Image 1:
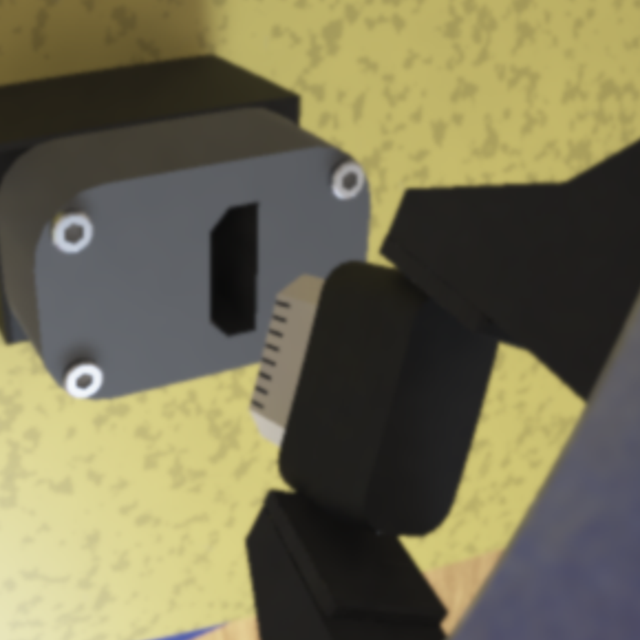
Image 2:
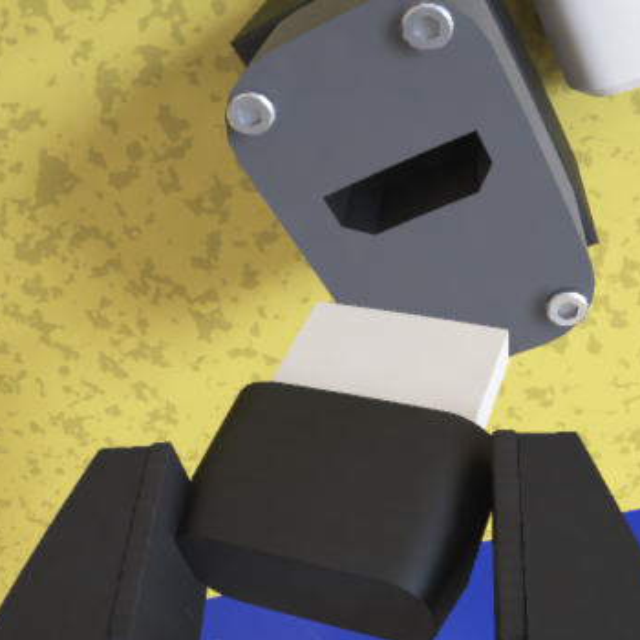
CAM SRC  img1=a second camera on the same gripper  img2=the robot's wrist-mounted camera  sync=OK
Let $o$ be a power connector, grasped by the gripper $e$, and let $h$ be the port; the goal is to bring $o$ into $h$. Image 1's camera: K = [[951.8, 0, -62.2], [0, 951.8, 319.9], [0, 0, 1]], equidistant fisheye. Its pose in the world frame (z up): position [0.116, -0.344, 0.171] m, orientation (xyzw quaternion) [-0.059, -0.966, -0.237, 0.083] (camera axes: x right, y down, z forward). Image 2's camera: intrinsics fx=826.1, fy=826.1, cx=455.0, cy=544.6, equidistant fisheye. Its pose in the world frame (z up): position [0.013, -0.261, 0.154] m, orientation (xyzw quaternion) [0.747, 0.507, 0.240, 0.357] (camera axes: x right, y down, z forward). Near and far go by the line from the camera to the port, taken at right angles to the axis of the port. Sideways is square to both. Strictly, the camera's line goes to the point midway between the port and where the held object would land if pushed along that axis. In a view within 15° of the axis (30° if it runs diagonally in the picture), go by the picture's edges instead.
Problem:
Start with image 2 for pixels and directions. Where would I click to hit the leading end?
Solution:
[413, 338]
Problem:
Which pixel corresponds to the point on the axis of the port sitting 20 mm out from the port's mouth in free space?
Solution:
[403, 270]
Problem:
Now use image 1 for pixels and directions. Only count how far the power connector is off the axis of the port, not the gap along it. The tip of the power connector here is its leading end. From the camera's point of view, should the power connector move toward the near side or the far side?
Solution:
Toward the far side.
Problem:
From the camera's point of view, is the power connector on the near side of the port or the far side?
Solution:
The near side.
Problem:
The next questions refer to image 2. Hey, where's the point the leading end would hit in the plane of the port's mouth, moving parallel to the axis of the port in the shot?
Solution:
[422, 223]
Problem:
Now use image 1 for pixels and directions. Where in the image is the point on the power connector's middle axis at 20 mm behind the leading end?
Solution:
[373, 392]
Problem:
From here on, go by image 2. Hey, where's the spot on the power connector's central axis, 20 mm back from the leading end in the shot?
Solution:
[346, 487]
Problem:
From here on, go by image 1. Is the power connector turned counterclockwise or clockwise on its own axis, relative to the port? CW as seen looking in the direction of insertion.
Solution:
Clockwise
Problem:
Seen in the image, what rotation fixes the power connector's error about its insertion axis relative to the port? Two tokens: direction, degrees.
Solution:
anticlockwise 23
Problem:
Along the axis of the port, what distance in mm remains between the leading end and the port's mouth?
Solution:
25.3 mm
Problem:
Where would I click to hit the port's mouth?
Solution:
[234, 273]
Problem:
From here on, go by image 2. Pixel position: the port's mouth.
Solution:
[411, 189]
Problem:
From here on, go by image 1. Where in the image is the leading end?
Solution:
[287, 356]
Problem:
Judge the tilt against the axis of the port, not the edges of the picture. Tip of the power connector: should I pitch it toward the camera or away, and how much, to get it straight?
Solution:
Toward, 14°
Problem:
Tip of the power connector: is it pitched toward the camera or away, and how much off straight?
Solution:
Away, 14°
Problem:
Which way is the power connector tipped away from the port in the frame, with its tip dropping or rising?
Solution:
dropping
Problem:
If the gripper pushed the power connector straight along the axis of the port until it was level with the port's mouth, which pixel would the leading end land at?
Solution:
[202, 273]
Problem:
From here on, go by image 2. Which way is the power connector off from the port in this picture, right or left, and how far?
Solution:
Right, 1.7 mm
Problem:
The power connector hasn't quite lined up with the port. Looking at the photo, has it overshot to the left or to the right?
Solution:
It has overshot to the right.
